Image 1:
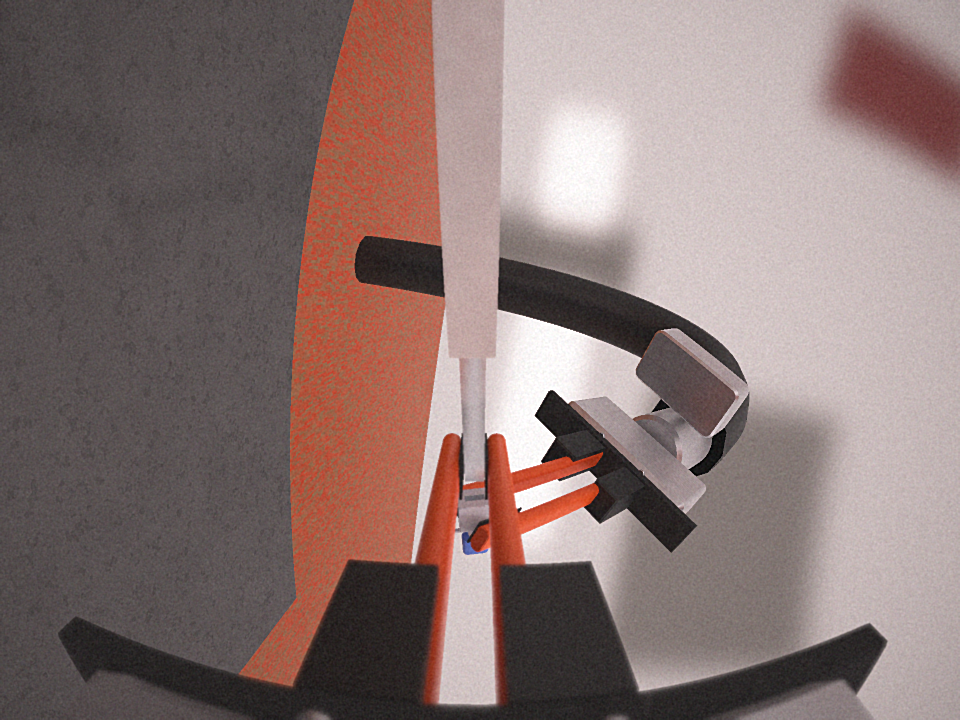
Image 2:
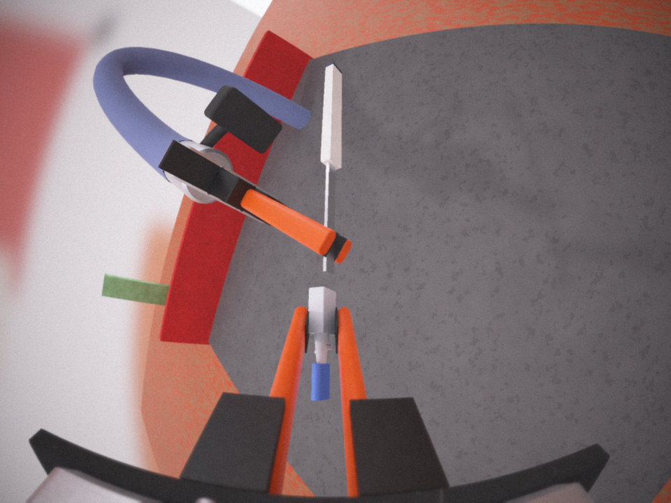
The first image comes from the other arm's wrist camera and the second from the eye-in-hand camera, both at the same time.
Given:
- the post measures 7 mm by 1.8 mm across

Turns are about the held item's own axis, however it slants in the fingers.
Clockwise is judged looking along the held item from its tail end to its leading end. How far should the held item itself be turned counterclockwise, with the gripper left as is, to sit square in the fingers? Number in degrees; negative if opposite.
-28
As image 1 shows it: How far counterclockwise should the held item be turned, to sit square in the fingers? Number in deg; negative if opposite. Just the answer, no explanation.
+28
